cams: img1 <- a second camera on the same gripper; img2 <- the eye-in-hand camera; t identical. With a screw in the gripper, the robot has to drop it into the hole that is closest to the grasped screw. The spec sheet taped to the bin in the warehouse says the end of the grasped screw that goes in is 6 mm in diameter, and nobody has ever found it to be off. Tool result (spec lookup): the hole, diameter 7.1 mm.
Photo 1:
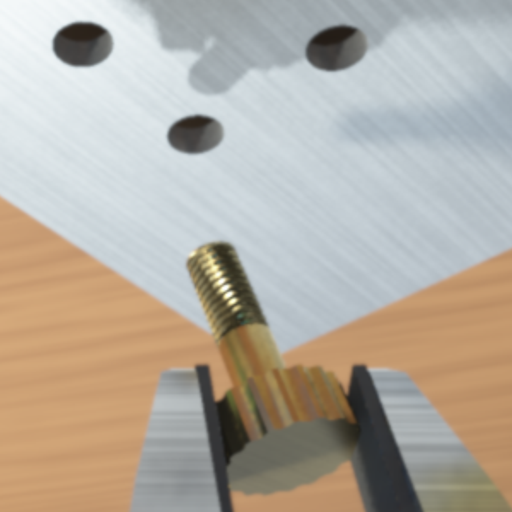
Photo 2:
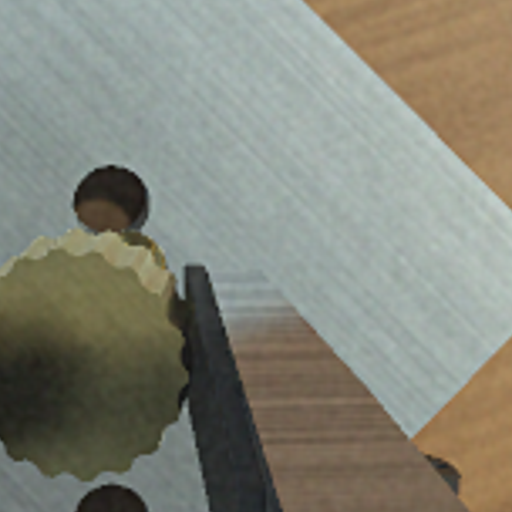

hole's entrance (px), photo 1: (195, 134)
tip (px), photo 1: (210, 256)
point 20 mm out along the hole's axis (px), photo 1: (209, 263)
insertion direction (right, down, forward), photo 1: [0.01, -0.76, 0.65]
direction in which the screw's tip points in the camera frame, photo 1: [-0.22, -0.73, 0.65]
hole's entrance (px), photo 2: (111, 204)
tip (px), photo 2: (130, 267)
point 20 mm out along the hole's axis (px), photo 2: (130, 250)
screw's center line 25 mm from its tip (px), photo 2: (73, 362)
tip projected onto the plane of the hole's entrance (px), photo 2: (112, 218)
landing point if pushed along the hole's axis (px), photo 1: (196, 127)
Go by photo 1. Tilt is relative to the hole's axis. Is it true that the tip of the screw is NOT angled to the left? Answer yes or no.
no
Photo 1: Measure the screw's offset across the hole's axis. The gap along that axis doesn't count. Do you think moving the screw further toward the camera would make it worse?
Yes
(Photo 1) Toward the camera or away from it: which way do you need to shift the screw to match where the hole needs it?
Away
